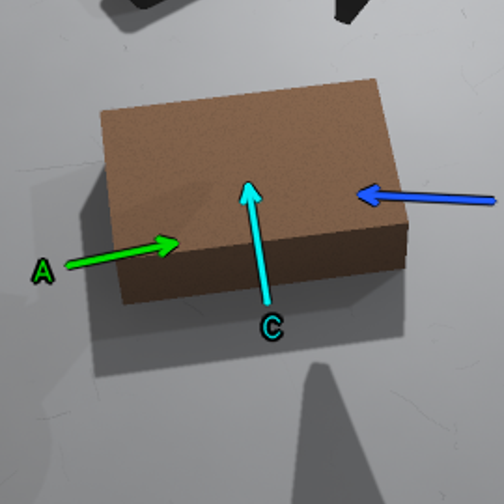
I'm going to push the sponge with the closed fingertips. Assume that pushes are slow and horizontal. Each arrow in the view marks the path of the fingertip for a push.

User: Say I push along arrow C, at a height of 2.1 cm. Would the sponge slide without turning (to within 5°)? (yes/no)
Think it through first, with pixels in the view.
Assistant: The push goes from (267, 302) to (248, 185).
In the view, it goes mostly up.
The center of mass is at (251, 189). Projected to the push's height, it's at (251, 179).
The push's line passes through the center of mass.
Pushing up, through the center of mass, slides it with almost no turn.
Answer: yes
